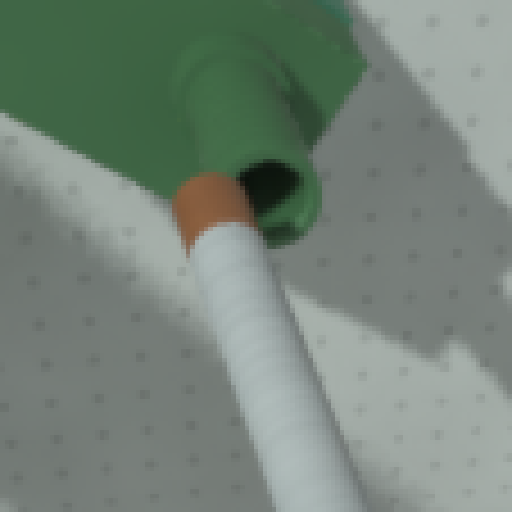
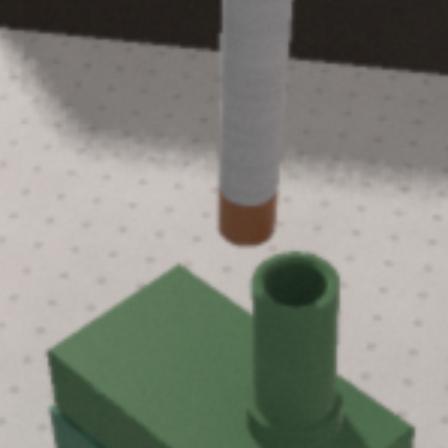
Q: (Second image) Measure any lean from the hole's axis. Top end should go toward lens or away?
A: away
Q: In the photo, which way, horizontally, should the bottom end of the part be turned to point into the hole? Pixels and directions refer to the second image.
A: Right
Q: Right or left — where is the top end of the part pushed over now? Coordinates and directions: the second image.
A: It is pushed over to the right.
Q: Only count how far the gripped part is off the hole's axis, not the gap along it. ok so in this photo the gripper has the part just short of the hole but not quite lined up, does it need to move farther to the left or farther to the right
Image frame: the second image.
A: farther to the right
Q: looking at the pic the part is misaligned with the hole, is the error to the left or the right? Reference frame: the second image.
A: to the left
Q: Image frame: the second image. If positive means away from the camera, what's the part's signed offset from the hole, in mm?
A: +7.9 mm
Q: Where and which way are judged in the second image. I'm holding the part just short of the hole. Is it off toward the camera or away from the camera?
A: It's off away from the camera.
